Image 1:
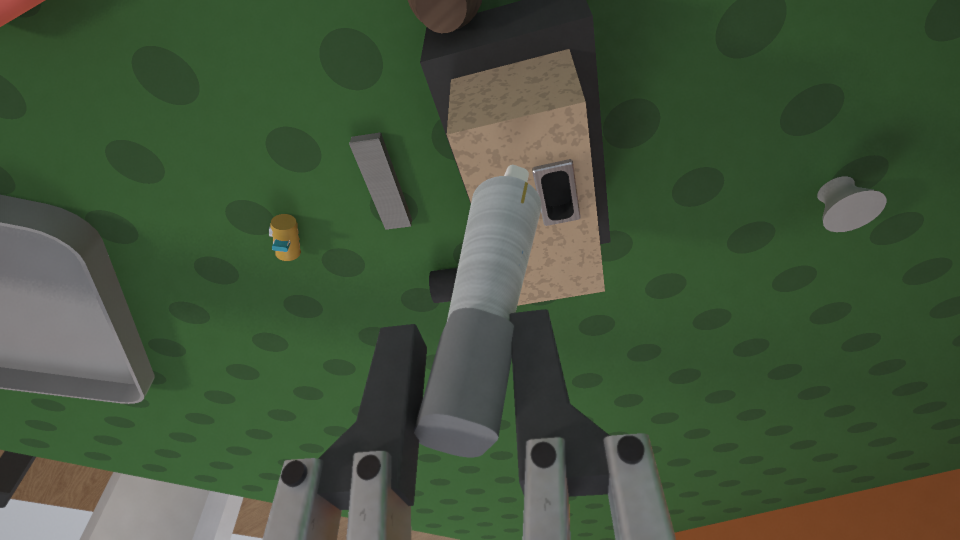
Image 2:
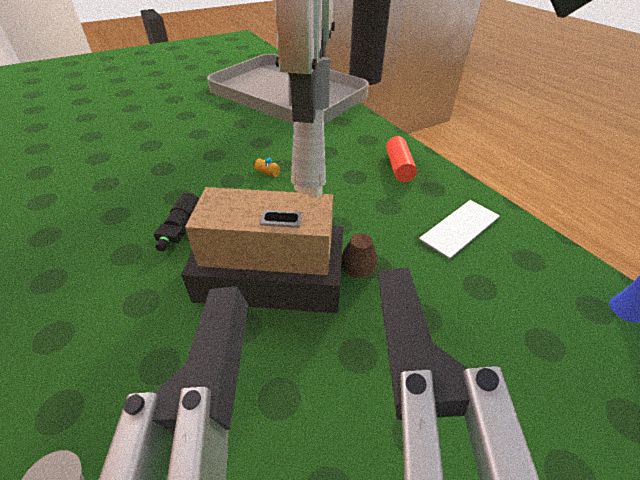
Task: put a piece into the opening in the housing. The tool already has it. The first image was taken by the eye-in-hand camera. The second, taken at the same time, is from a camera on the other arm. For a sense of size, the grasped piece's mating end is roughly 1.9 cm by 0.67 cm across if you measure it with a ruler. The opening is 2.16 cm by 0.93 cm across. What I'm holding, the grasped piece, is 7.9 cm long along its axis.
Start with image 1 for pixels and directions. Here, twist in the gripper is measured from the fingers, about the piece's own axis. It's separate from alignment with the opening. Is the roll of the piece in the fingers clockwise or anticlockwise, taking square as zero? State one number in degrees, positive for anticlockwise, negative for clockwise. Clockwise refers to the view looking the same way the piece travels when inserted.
-26
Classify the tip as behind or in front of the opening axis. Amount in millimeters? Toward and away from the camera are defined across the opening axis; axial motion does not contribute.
15.1 mm in front
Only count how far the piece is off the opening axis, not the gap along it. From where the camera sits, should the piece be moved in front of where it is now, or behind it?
behind
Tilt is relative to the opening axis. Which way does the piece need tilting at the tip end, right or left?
Left
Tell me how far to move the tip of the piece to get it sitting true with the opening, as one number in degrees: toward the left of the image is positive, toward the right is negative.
12°
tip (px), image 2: (308, 192)
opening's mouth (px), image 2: (281, 217)
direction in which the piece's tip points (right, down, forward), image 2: [-0.02, 0.85, 0.53]
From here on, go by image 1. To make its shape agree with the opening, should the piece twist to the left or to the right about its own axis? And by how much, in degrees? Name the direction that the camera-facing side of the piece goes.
31° left
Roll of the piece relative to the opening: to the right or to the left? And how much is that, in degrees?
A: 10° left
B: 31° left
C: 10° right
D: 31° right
D
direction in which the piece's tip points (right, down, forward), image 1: [0.19, -0.76, 0.62]
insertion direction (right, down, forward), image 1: [0.00, -0.74, 0.67]
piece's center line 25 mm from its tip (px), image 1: (496, 247)
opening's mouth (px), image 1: (557, 196)
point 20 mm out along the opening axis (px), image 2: (279, 191)
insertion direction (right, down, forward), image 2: [-0.01, 0.72, 0.69]
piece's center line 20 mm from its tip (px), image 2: (308, 162)
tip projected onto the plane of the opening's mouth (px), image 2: (308, 205)
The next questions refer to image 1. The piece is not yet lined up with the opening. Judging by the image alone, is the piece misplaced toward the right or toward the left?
Toward the left
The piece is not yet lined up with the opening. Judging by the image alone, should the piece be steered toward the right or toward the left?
Toward the right
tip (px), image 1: (510, 188)
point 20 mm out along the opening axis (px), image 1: (565, 237)
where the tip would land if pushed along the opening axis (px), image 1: (508, 168)
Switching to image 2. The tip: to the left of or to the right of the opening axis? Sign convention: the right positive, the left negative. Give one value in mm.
+18.1
